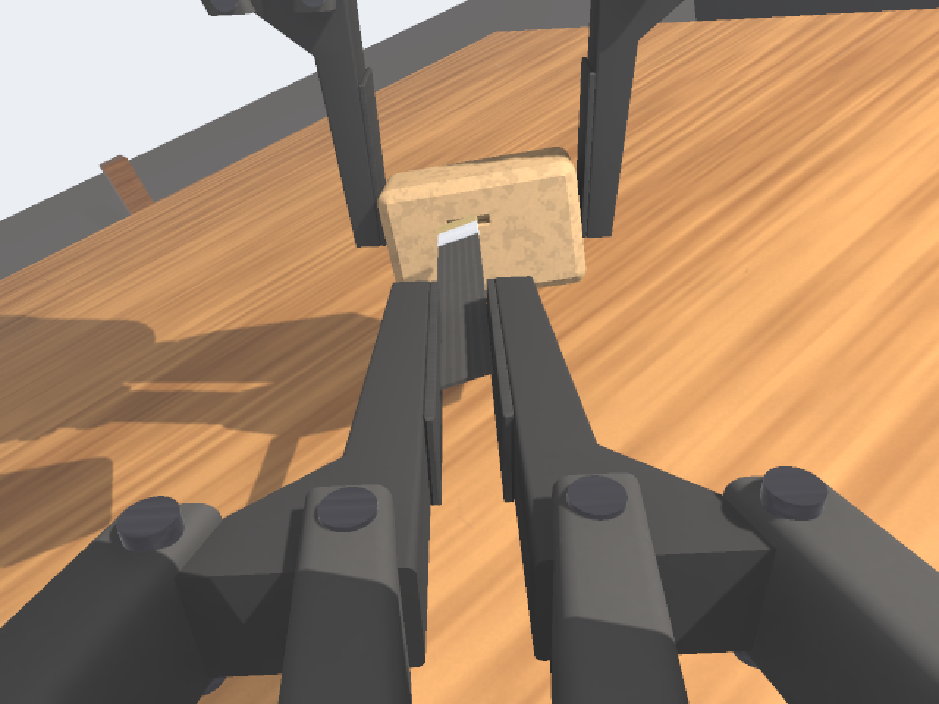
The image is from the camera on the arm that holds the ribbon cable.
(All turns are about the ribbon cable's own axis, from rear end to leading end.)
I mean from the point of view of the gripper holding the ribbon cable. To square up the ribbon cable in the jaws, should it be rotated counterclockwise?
No
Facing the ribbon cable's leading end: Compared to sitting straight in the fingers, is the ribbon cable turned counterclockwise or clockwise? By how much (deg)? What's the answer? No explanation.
18 degrees clockwise
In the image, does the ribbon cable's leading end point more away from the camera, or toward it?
Away
